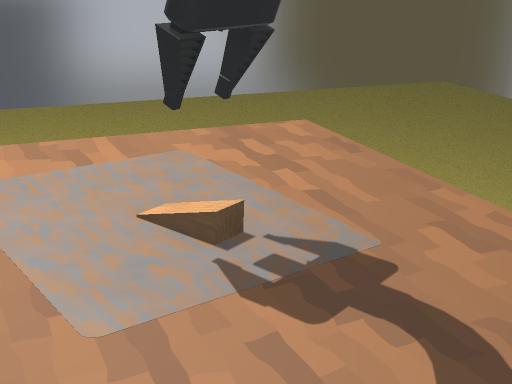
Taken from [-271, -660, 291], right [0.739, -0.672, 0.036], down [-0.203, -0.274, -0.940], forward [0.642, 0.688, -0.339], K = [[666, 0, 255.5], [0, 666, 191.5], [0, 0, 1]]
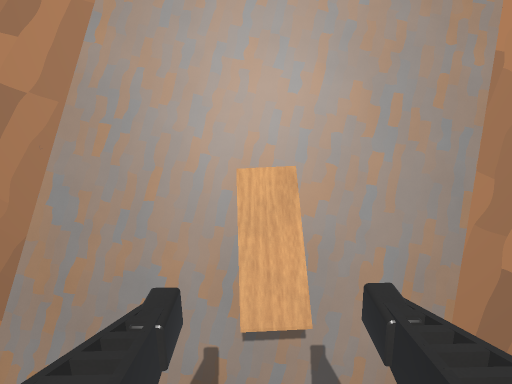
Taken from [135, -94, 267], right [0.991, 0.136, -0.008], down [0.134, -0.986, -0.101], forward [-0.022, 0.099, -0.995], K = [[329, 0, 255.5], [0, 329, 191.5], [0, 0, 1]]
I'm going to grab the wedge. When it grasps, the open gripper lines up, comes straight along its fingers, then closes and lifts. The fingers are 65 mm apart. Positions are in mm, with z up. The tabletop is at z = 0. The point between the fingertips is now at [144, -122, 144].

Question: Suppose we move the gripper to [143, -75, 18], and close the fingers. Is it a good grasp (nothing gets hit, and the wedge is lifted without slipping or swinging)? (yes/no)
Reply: no

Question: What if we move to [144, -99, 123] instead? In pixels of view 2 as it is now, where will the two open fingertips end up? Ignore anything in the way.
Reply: [201, 242] and [352, 238]

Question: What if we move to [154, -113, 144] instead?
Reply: [214, 286] and [393, 282]

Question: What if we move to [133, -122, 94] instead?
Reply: [184, 279] and [311, 276]

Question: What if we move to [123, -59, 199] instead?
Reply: [71, 60] and [374, 52]

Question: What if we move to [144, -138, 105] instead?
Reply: [195, 320] and [332, 317]

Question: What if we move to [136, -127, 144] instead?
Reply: [158, 317] and [339, 313]

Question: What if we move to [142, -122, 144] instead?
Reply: [176, 305] and [356, 301]

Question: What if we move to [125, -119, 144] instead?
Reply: [133, 292] and [312, 288]
